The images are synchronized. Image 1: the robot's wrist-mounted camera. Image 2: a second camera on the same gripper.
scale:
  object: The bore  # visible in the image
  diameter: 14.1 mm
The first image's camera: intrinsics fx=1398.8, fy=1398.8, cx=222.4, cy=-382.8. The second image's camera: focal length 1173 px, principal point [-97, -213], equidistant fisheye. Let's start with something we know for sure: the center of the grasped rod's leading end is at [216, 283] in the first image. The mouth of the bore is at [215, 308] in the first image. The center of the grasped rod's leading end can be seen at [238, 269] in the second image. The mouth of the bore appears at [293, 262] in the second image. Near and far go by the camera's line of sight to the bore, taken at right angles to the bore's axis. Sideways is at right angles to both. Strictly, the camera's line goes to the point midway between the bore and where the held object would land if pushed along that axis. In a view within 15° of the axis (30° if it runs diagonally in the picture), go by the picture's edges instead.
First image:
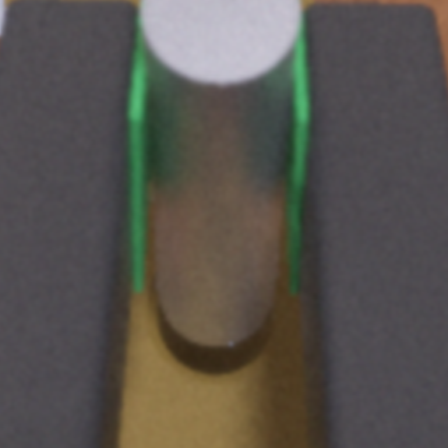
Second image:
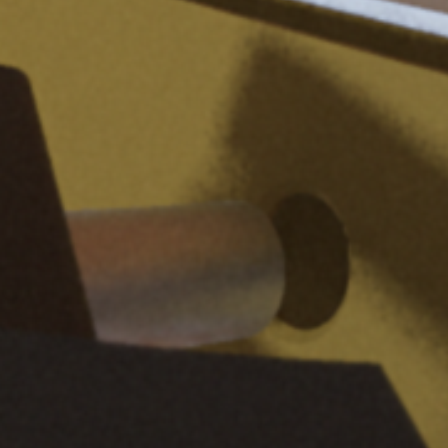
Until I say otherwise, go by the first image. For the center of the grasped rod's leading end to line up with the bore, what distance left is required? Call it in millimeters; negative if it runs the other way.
0.1
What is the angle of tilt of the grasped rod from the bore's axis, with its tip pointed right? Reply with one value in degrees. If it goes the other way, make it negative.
0
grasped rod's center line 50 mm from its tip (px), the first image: [219, 64]
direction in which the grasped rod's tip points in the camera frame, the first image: [-0.01, 0.72, 0.69]
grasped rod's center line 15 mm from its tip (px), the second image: [107, 282]
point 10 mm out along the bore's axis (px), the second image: [215, 272]
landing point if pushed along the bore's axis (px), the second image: [294, 262]
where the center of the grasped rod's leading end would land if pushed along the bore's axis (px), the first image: [215, 307]
